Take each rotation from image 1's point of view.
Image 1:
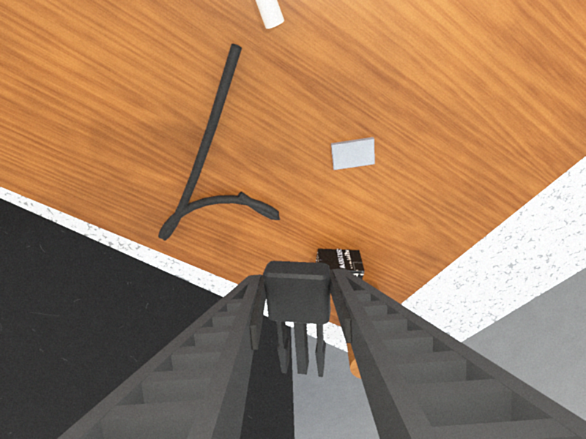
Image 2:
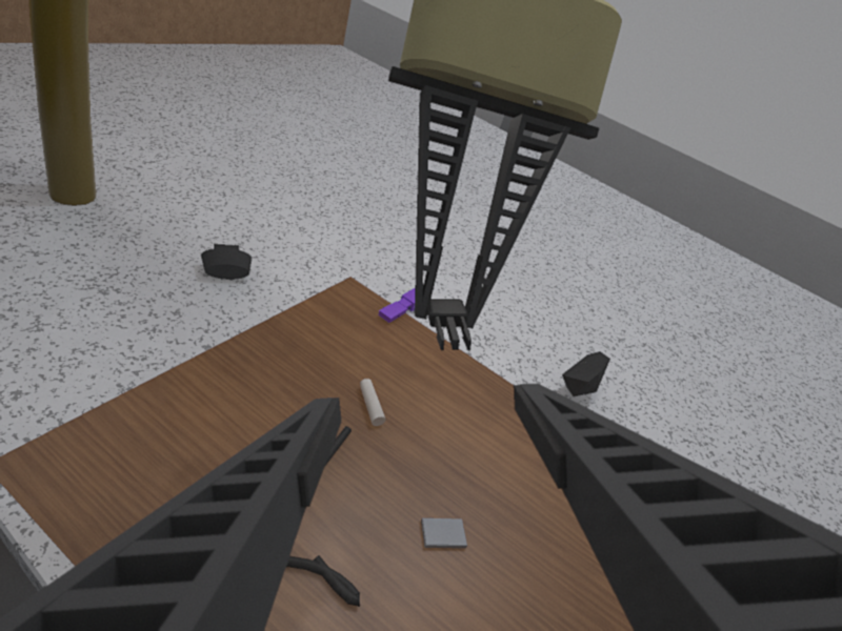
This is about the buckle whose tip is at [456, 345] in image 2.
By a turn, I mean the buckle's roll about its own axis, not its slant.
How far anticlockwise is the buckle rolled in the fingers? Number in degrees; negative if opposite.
-12
